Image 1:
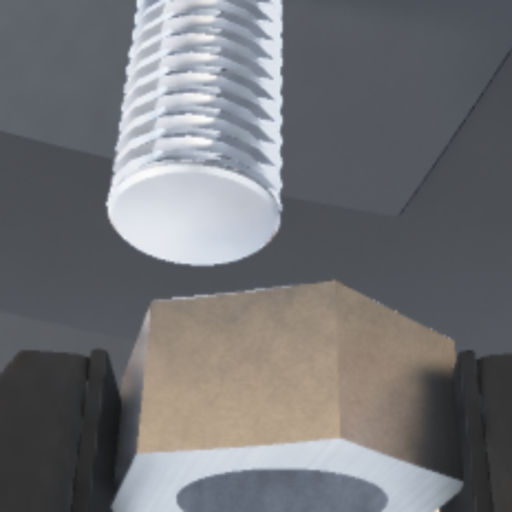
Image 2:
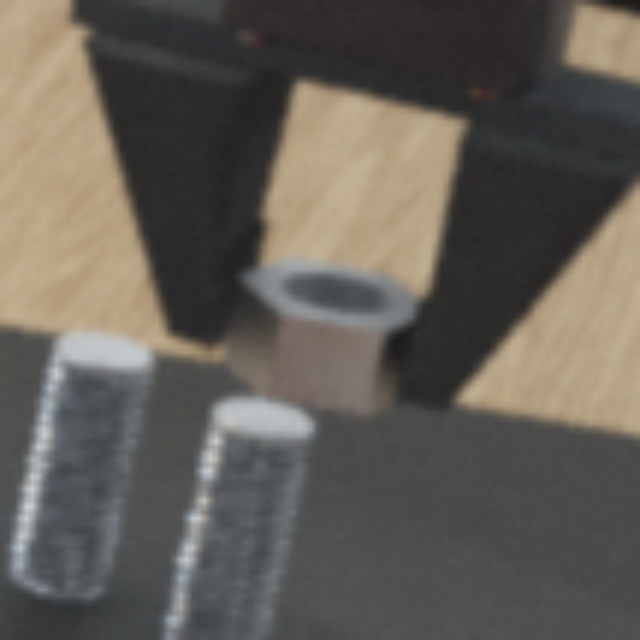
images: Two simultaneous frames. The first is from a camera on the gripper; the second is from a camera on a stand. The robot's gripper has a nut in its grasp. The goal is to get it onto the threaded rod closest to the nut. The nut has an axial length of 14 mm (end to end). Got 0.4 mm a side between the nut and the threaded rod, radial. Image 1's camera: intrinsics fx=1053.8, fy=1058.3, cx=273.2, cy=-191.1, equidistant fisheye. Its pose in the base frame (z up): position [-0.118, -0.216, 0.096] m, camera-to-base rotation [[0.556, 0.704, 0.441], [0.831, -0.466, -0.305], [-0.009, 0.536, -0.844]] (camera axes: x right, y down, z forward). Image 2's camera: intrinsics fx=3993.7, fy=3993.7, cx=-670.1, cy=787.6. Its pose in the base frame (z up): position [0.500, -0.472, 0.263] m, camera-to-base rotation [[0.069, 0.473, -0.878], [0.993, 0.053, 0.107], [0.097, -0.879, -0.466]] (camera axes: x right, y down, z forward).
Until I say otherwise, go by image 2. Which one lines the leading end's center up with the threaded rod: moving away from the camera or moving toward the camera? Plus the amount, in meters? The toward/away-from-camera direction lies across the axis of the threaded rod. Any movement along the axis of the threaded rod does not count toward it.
Away, 0.008 m
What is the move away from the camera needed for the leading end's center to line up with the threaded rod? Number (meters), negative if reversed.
0.008
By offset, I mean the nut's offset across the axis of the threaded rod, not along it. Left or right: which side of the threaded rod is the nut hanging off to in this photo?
right
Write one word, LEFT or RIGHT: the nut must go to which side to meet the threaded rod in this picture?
LEFT
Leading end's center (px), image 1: [283, 361]
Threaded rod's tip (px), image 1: [193, 221]
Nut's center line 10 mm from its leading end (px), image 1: [282, 464]
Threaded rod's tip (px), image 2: [264, 417]
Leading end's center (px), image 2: [318, 377]
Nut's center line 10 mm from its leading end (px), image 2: [331, 315]
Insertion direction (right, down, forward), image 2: [-0.10, 0.88, 0.47]
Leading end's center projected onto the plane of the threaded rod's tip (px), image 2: [302, 443]
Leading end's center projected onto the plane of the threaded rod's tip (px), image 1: [283, 259]
